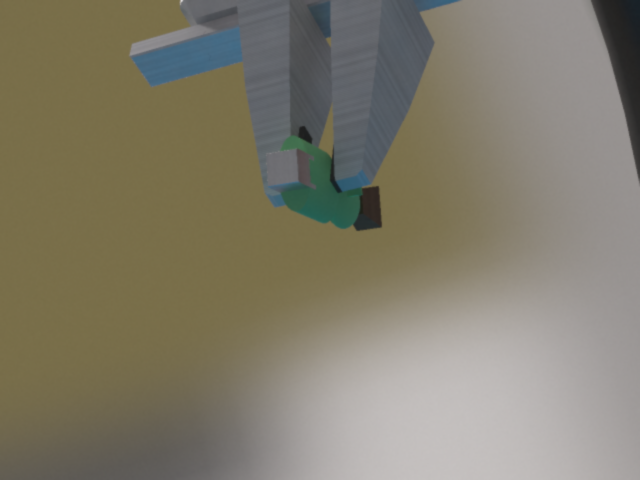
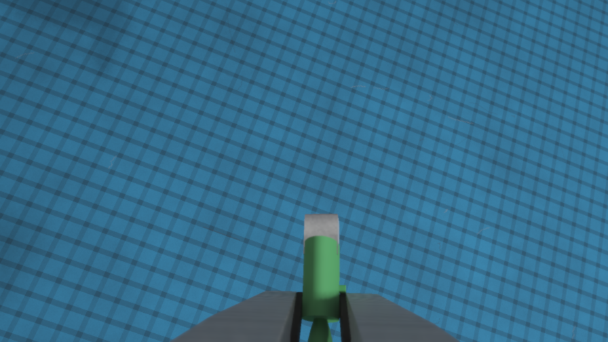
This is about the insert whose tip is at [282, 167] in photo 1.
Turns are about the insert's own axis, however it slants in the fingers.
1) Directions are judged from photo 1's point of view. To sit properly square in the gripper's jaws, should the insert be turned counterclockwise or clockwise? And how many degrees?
counterclockwise, 4°

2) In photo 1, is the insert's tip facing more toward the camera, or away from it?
toward
